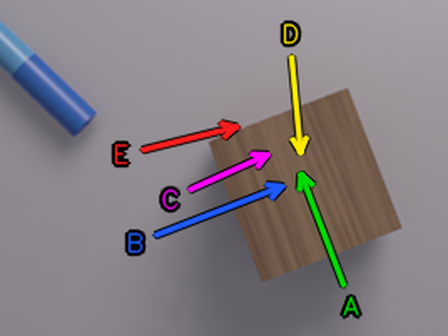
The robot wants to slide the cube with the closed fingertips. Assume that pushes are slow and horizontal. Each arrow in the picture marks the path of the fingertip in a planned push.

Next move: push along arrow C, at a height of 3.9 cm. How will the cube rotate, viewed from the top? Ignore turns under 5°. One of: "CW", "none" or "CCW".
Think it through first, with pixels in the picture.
The push goes from (190, 189) to (267, 154).
In the picture, it goes mostly right.
The center of mass is at (303, 181).
The push's line passes above the center of mass.
Pushing right, above the center of mass, turns it clockwise.
Answer: CW
